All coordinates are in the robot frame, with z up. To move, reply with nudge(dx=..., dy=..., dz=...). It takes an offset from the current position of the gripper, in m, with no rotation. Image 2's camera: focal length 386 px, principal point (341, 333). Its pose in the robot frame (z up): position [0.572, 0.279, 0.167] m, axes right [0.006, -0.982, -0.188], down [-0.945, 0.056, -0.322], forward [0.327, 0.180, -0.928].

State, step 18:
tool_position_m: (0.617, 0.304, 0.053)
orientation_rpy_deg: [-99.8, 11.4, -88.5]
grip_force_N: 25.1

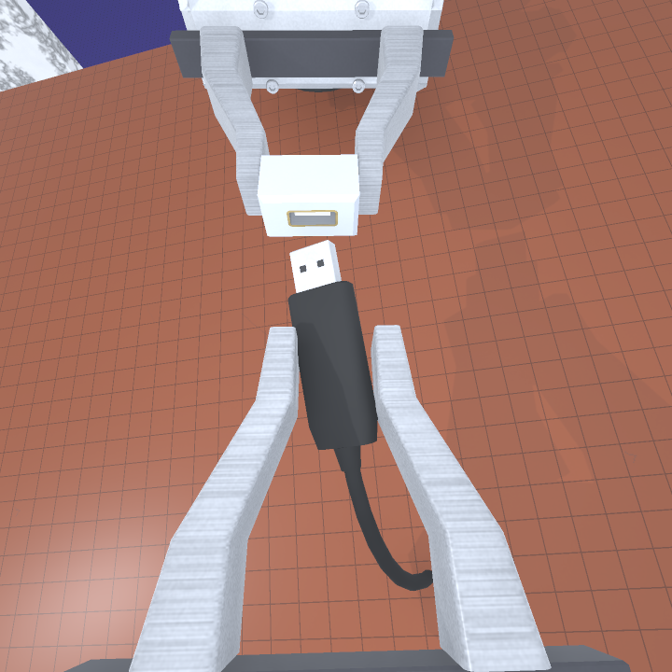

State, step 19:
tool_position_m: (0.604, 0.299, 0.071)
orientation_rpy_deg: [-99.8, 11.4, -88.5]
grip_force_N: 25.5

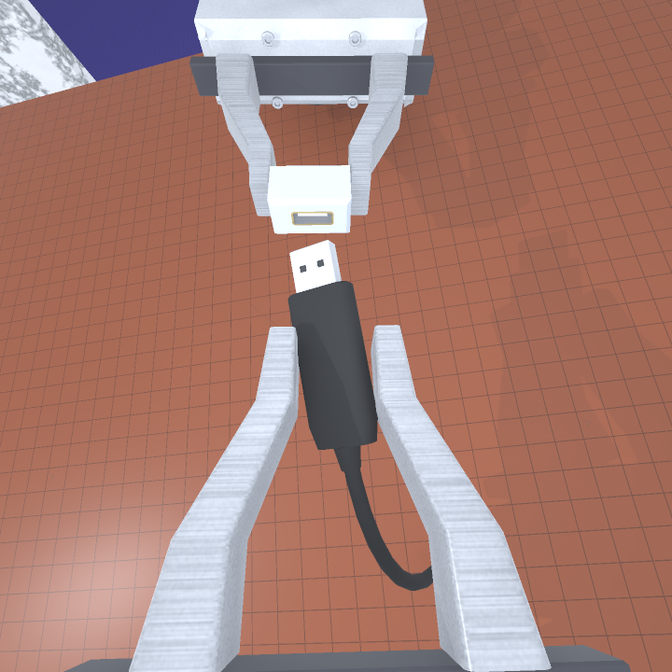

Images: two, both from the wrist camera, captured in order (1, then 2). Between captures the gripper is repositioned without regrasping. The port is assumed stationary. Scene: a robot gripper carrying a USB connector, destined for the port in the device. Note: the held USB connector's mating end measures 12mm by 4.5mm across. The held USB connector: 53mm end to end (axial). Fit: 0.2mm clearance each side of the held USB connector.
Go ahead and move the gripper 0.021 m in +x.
nudge(dx=0.021, dy=0.000, dz=0.000)
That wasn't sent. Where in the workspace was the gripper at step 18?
(0.617, 0.304, 0.053)
